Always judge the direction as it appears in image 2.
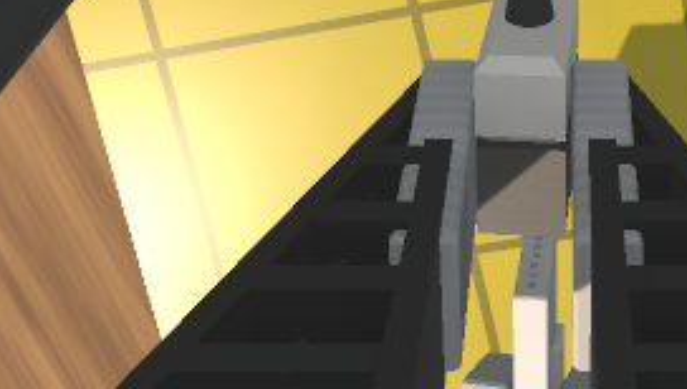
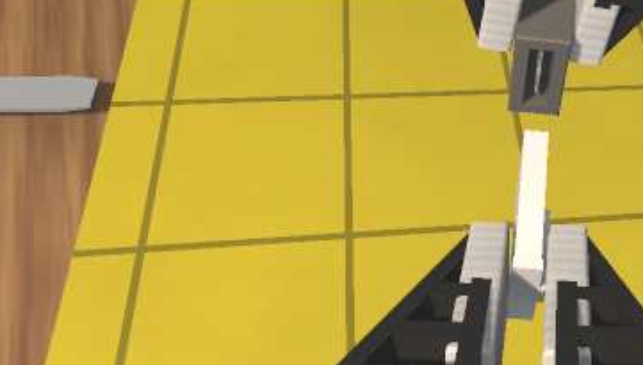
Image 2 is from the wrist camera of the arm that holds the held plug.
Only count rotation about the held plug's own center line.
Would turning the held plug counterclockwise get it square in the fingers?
Yes
